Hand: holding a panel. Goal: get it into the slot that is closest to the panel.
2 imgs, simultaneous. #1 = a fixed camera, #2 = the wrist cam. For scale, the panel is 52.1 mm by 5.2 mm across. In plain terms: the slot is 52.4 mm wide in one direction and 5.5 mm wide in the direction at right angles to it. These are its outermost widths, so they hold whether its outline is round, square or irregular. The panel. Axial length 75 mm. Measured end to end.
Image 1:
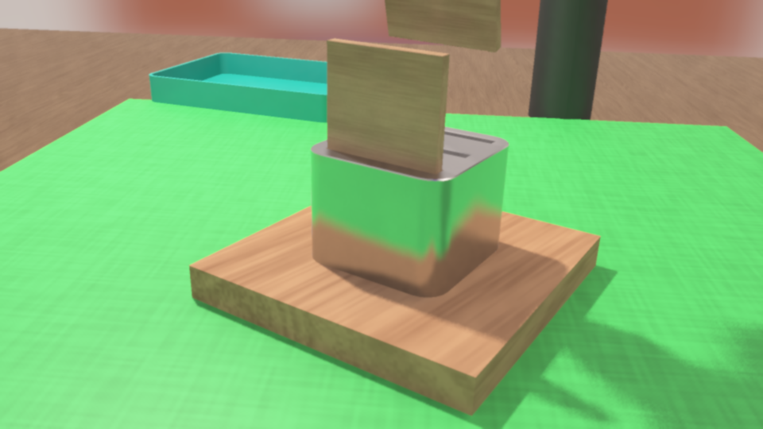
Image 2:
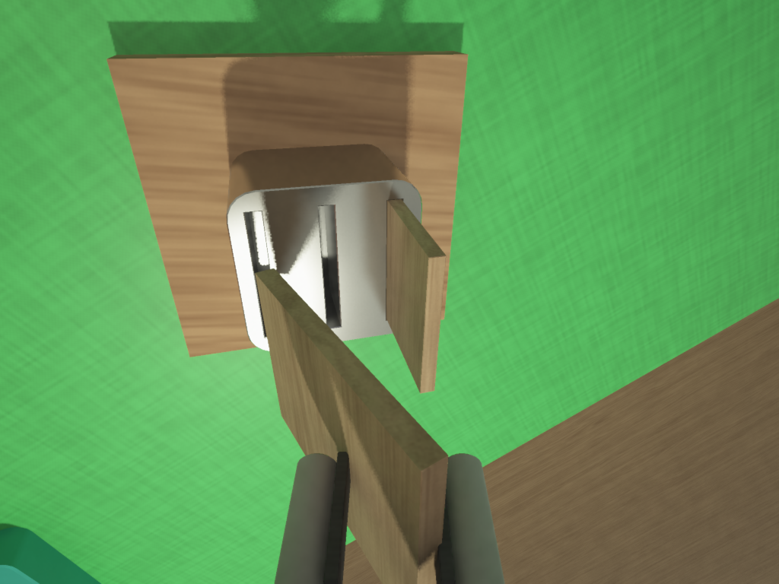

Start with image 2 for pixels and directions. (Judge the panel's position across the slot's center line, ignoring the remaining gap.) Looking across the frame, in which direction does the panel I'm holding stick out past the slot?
To the right.

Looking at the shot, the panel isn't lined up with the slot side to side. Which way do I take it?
Left

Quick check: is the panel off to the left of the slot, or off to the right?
It's off to the right.

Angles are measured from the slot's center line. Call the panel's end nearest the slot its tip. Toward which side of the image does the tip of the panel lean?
Left

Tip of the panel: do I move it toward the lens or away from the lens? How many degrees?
Toward the lens, 3°

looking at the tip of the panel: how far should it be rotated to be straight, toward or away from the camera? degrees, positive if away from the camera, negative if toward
-3°
